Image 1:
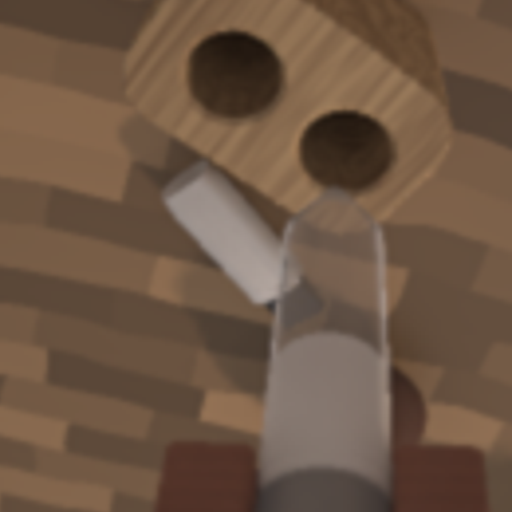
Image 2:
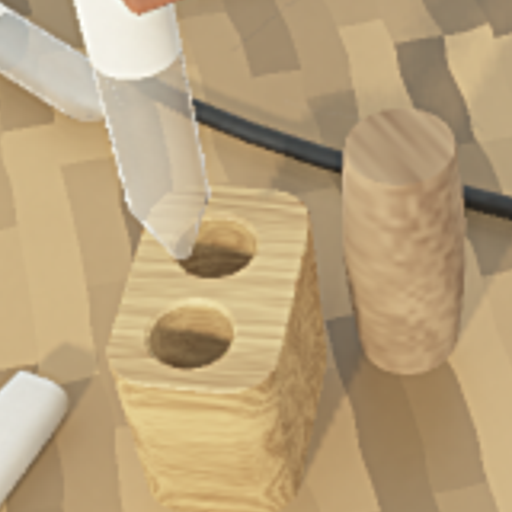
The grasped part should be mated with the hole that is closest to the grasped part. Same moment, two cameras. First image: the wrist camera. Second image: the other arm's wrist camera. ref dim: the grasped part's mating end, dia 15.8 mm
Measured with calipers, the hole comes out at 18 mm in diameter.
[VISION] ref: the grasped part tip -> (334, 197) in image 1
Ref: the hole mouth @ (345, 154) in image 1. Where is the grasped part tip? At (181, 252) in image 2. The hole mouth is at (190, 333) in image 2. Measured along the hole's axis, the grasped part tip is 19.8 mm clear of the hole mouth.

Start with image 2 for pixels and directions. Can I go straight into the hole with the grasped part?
No. Move the grasped part 1.9 mm left and 2.3 mm closer to the camera. Then guide it straight in.
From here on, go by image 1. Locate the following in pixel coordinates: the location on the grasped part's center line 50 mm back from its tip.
(327, 399)
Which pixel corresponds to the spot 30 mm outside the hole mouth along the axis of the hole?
(343, 242)
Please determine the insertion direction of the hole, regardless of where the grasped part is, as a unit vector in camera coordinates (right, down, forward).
[0.07, -0.68, 0.73]
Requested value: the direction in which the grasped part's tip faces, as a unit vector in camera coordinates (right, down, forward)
[0.07, -0.68, 0.73]
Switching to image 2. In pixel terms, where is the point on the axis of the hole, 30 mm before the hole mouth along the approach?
(164, 222)
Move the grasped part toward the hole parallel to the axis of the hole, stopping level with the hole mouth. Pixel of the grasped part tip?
(197, 323)
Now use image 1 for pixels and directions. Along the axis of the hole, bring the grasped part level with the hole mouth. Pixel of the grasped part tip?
(336, 142)
